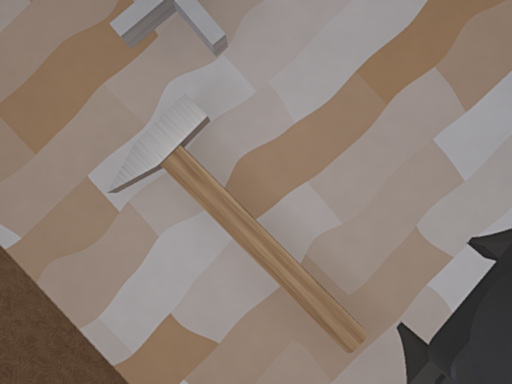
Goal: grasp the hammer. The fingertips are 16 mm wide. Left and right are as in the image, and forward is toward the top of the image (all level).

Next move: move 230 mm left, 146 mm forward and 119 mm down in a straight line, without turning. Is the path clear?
No.
